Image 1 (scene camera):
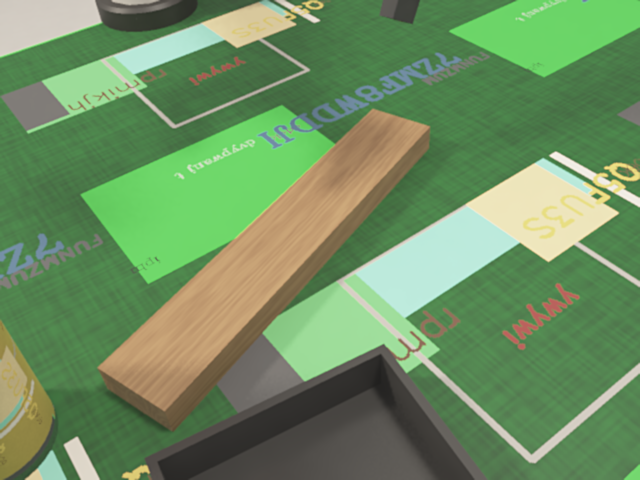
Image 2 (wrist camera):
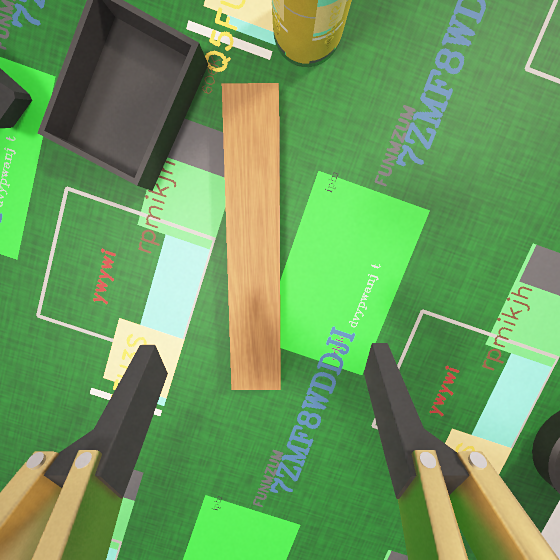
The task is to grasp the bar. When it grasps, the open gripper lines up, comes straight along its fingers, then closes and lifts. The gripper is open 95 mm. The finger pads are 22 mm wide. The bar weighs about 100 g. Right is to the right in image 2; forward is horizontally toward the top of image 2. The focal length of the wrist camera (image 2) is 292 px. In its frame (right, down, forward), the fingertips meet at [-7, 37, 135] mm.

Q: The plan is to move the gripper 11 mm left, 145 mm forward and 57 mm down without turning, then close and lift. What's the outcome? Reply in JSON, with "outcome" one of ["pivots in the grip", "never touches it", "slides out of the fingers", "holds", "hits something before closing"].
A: {"outcome": "never touches it"}

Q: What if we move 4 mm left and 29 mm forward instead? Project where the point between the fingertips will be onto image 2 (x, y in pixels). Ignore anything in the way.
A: [254, 297]

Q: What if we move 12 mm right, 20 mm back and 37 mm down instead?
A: [288, 366]

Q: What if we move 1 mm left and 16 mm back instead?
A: [261, 392]

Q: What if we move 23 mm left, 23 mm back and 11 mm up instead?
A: [209, 419]
